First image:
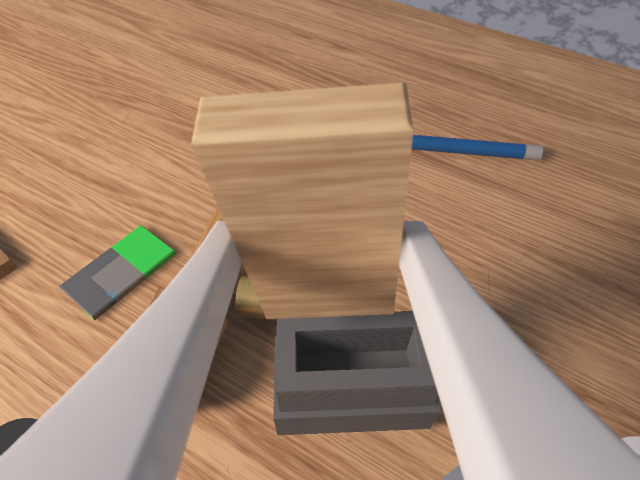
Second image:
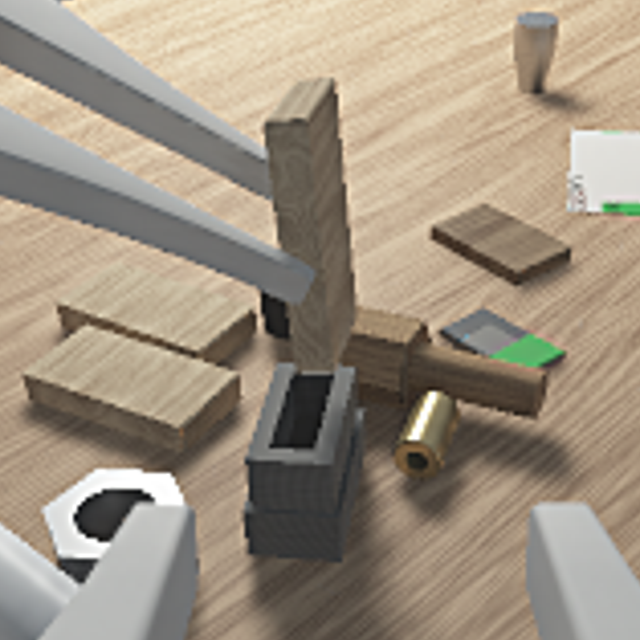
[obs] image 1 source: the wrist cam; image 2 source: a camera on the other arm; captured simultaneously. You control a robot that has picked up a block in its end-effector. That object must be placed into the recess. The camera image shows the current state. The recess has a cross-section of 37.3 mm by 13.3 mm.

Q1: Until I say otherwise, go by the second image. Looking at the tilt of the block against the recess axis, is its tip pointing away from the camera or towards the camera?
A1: towards

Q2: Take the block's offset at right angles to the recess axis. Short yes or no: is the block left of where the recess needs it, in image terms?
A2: No

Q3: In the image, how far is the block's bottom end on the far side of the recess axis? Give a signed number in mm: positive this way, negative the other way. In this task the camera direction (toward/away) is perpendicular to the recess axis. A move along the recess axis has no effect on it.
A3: +7

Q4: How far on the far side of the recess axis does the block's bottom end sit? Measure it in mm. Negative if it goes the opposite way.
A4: +7

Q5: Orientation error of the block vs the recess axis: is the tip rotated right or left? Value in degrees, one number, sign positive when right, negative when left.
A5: +3

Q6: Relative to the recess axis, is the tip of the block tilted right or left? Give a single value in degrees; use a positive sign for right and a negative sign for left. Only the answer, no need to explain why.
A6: +3

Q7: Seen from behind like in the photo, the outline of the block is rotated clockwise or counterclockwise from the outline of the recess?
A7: clockwise

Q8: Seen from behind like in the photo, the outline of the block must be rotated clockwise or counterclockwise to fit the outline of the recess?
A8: counterclockwise

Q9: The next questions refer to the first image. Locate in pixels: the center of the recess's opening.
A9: (356, 348)

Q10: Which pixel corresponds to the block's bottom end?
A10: (329, 299)

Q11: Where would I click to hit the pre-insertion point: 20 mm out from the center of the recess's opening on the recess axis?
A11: (361, 316)

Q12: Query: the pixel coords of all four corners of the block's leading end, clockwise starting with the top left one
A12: (271, 287), (387, 282), (390, 312), (269, 317)

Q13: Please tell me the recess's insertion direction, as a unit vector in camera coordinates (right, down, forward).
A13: [0.00, 0.60, 0.80]

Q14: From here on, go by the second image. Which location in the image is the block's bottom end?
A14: (327, 345)

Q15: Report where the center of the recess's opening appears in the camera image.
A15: (302, 410)

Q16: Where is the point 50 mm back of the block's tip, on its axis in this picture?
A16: (308, 173)

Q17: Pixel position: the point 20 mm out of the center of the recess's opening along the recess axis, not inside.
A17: (298, 353)

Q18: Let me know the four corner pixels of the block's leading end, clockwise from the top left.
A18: (323, 318), (354, 318), (332, 374), (299, 373)

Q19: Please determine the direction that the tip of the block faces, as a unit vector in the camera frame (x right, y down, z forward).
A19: [0.08, 0.78, 0.62]

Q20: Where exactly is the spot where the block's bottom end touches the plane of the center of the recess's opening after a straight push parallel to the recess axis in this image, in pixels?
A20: (330, 395)

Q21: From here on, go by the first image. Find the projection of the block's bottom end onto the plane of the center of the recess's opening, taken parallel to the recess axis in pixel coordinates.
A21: (328, 329)

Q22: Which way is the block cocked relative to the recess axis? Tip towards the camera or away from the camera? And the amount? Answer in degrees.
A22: away, 5 degrees

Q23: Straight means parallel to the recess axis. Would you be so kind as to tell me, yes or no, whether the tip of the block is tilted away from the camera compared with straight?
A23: Yes

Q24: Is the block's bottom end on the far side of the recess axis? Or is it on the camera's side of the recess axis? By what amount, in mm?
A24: far side, 6 mm

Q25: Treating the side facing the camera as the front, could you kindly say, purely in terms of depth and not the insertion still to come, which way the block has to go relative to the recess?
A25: Toward the front
